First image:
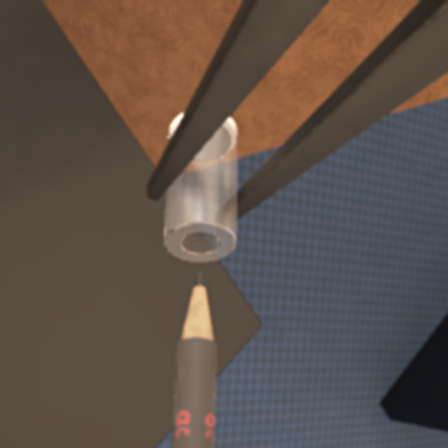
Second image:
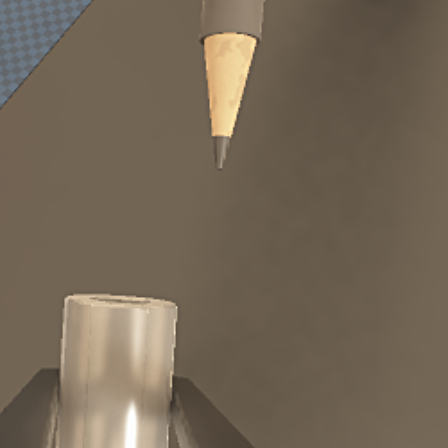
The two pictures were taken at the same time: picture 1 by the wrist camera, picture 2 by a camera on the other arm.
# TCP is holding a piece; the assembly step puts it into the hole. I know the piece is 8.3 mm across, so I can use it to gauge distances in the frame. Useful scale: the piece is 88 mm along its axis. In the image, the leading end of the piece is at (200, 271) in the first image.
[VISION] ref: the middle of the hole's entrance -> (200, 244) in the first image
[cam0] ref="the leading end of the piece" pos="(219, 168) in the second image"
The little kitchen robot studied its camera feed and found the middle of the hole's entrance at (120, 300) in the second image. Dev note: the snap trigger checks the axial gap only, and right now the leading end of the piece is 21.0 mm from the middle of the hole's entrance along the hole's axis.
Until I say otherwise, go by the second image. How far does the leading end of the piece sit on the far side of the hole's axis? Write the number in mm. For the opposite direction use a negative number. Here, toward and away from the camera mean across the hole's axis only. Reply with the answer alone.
-17

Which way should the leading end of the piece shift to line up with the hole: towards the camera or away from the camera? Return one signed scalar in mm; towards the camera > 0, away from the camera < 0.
-17

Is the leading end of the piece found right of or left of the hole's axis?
right

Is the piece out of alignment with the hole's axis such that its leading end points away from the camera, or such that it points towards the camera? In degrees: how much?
1 degree towards
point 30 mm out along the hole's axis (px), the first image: (197, 348)
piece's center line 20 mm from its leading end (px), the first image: (196, 355)
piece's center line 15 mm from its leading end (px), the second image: (228, 61)
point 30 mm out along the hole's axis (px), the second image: (131, 122)
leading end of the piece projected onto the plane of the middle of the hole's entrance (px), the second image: (208, 316)
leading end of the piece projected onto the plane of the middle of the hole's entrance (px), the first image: (202, 191)
